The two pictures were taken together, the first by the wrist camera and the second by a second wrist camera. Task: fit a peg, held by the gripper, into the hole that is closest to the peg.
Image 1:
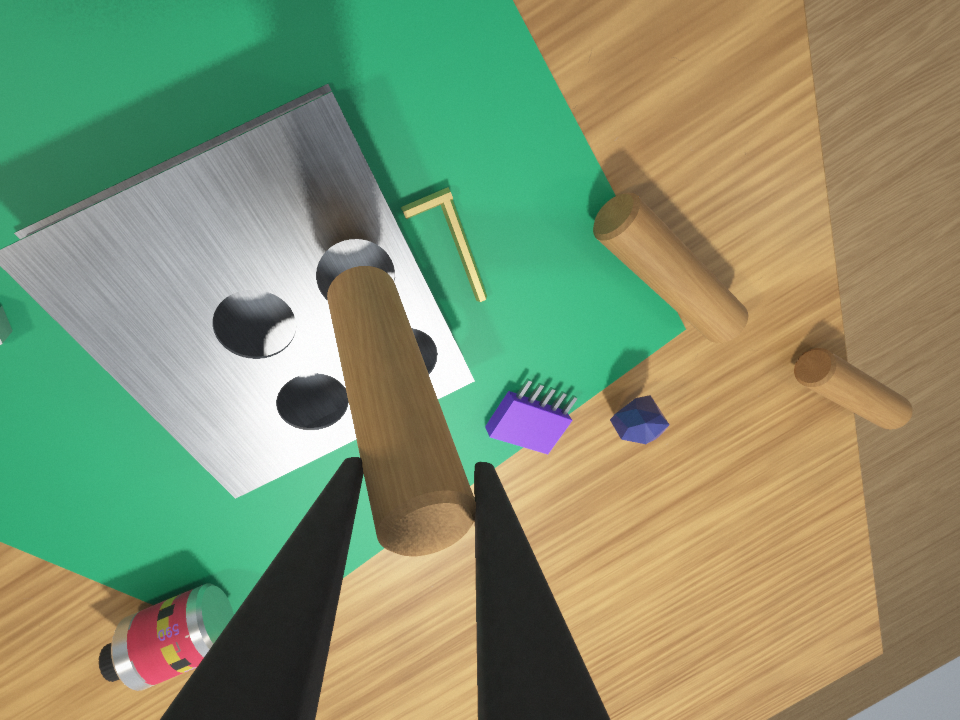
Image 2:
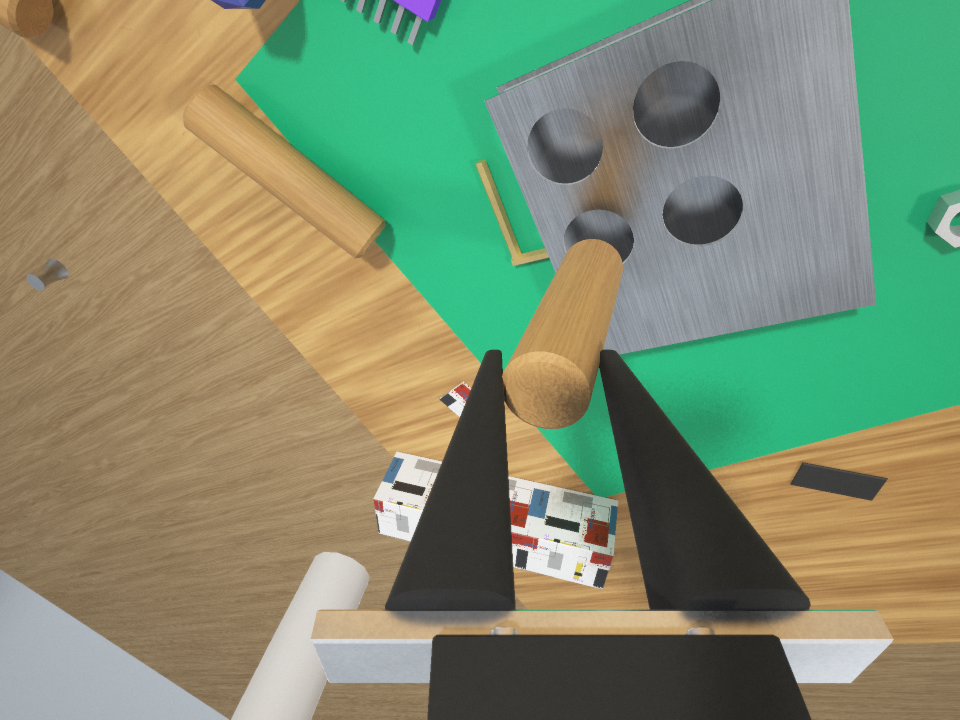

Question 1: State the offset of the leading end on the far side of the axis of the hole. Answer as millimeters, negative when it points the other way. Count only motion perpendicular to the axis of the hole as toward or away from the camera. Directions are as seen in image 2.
1.8

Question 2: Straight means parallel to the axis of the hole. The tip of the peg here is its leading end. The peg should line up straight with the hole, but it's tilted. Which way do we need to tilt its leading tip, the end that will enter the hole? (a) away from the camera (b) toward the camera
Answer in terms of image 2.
b

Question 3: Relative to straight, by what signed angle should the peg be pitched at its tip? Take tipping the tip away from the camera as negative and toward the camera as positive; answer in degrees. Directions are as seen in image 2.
+9°

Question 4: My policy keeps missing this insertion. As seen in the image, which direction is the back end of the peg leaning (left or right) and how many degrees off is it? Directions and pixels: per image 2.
Left, 3 degrees
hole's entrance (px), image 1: (356, 276)
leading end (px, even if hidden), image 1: (361, 292)
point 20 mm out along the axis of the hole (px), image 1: (361, 298)
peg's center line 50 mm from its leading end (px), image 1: (388, 384)
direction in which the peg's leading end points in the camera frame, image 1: [-0.31, -0.64, 0.70]
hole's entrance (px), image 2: (598, 242)
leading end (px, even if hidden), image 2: (592, 266)
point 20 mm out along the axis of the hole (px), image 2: (593, 264)
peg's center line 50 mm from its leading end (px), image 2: (573, 315)
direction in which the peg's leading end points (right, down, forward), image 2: [0.30, -0.48, 0.83]
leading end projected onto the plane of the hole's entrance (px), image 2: (597, 245)
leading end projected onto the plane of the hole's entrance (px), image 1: (356, 272)

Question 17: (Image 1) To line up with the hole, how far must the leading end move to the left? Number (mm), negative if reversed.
0.5

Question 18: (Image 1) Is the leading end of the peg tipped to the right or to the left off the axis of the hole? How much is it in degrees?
left, 1°

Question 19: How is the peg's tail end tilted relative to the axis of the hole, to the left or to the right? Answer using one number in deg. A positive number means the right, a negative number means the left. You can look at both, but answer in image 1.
1

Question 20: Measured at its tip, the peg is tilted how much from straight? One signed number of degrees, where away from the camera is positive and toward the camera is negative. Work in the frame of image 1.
-9°

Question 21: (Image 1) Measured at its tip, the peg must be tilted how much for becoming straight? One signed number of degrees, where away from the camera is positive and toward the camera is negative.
+9°

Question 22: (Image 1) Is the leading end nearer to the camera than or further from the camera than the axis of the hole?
nearer
